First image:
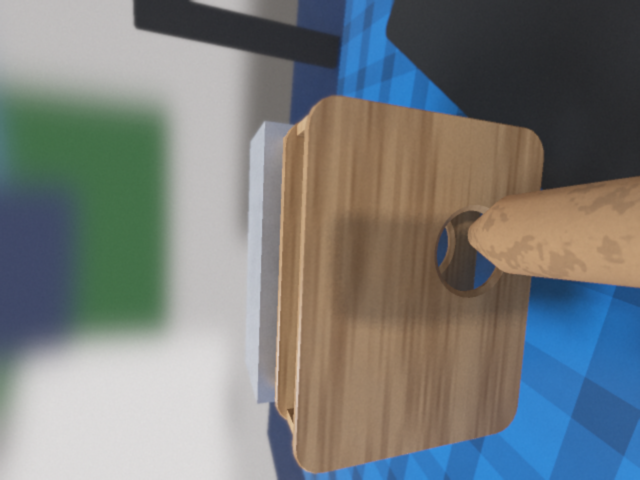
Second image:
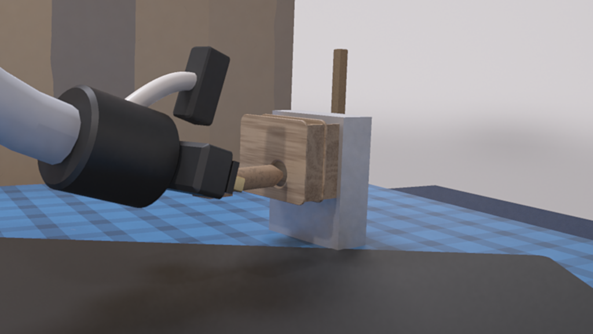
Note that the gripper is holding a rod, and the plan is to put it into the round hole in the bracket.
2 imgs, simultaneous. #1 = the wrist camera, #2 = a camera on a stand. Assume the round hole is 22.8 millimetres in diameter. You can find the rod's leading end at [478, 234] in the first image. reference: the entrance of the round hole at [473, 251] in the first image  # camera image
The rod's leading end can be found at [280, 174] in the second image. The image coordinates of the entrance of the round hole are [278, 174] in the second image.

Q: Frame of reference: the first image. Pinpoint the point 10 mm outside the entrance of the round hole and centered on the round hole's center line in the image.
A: [503, 256]

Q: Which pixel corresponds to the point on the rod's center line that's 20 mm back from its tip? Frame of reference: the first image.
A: [550, 233]

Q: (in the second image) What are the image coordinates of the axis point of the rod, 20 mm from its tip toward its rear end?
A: [263, 176]

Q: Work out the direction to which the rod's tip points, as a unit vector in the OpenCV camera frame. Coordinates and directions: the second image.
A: [0.69, -0.07, 0.72]

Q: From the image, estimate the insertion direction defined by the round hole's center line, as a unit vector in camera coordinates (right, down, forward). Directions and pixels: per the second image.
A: [0.75, -0.06, 0.66]

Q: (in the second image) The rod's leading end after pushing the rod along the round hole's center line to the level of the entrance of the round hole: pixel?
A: [281, 174]

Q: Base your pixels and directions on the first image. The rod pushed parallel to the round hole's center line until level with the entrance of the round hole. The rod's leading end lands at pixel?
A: [474, 234]

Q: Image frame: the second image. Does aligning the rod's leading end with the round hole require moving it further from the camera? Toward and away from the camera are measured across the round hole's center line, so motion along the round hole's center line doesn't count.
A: Yes

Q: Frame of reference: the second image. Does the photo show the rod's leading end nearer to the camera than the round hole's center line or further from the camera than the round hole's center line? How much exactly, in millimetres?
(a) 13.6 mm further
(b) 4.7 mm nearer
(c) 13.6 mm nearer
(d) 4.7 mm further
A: b

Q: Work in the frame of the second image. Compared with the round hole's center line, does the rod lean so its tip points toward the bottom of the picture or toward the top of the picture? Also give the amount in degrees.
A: Up, 1°
